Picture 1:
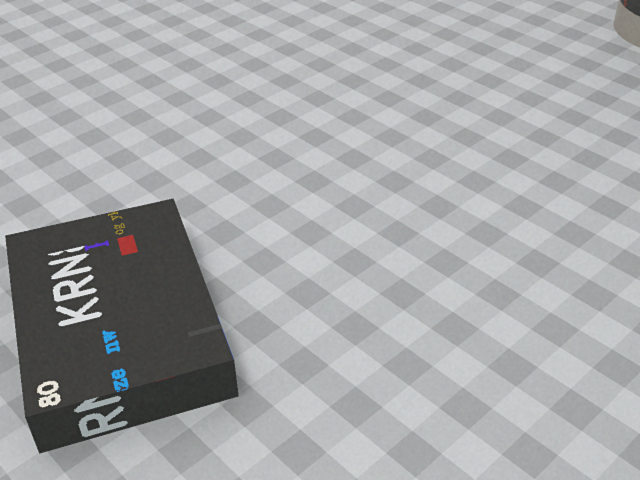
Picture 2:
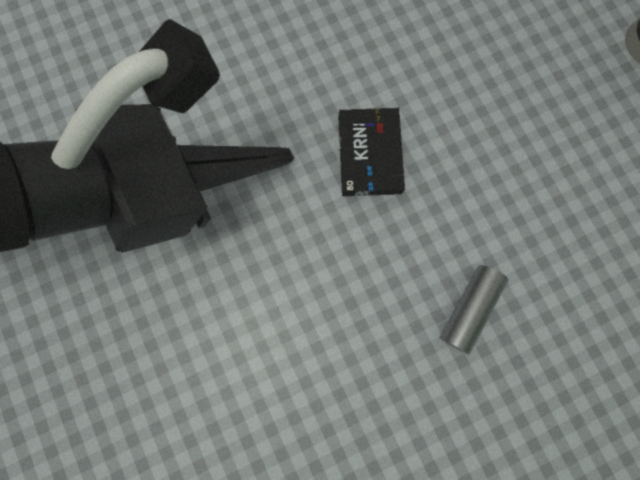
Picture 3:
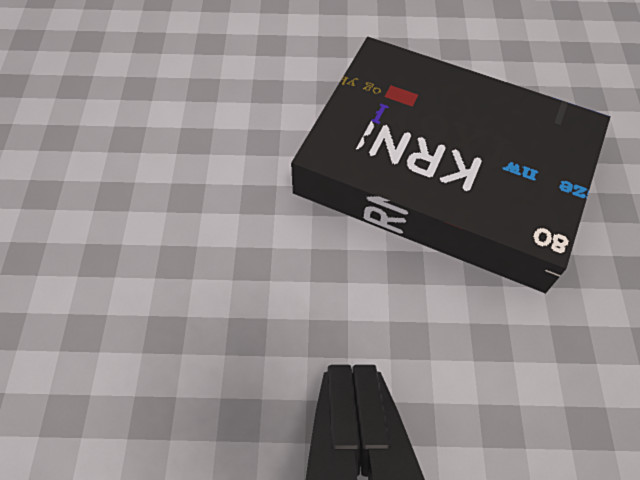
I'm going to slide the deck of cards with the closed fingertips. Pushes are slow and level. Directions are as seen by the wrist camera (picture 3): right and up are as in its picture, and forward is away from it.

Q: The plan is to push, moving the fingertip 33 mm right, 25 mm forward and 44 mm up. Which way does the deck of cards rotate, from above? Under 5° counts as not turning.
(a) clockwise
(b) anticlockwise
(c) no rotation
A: b
